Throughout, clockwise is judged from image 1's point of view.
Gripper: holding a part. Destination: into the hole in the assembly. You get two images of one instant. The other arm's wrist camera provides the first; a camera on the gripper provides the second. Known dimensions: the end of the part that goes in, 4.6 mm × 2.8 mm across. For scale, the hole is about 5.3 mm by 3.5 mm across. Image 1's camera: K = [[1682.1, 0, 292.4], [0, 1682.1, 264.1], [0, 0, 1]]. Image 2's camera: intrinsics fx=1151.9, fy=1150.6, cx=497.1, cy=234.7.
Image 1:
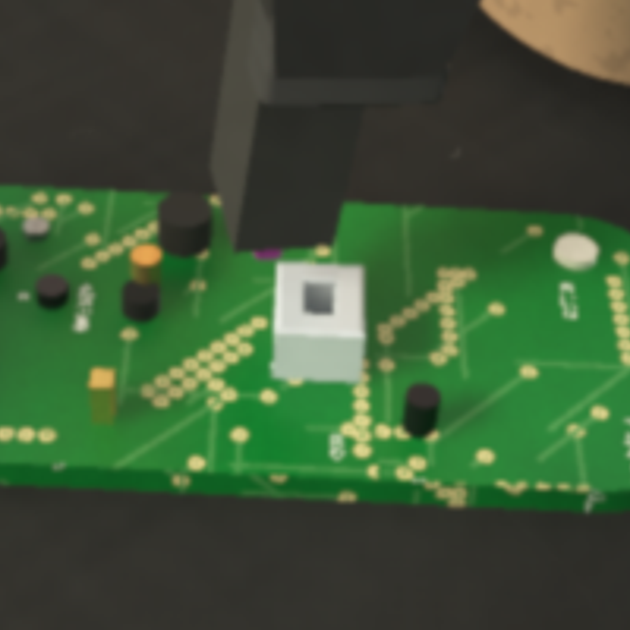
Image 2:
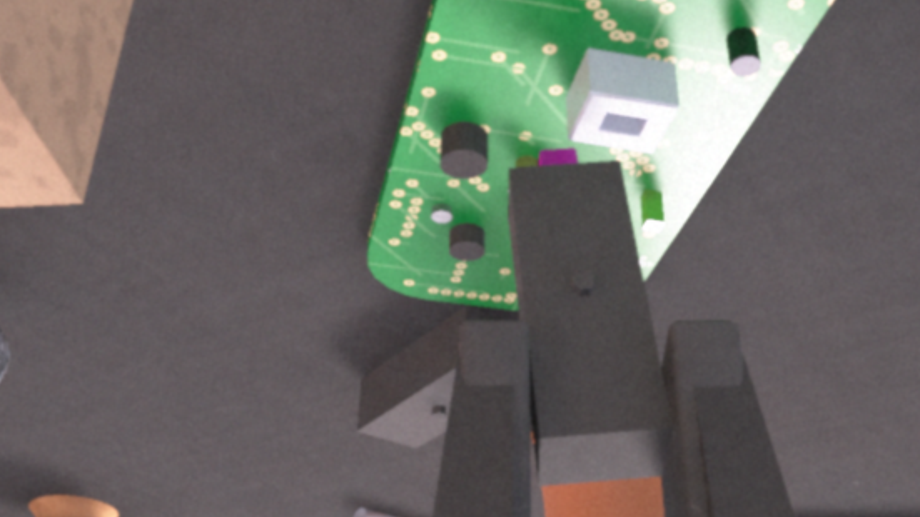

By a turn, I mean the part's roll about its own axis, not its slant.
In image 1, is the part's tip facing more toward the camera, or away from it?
away
